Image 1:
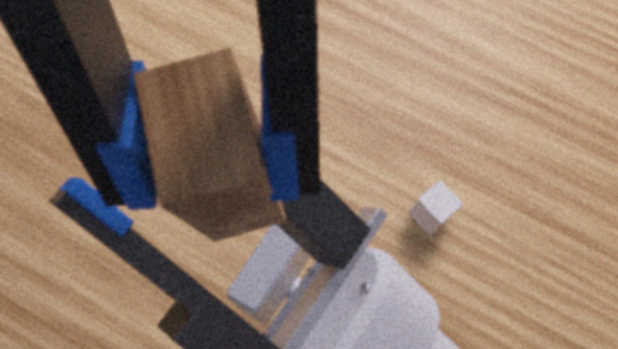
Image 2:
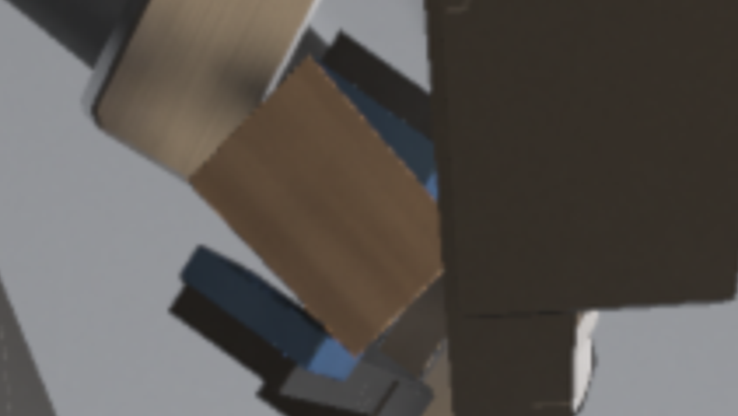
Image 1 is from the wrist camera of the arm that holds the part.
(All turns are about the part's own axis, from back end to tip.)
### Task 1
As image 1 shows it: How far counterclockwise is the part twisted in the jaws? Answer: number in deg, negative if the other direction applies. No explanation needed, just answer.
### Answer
12
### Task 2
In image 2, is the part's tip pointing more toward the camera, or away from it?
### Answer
toward
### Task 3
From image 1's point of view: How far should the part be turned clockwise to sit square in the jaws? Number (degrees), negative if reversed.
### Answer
12
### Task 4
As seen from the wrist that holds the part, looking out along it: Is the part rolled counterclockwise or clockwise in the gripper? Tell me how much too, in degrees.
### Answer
counterclockwise, 12°
